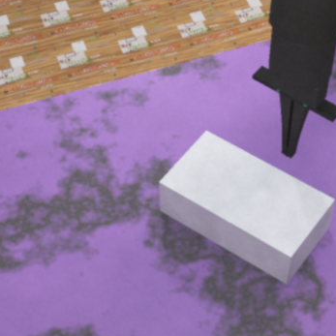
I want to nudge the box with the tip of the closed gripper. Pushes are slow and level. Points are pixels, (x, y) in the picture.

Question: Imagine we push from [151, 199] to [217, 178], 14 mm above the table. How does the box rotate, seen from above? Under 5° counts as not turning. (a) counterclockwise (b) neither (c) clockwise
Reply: c
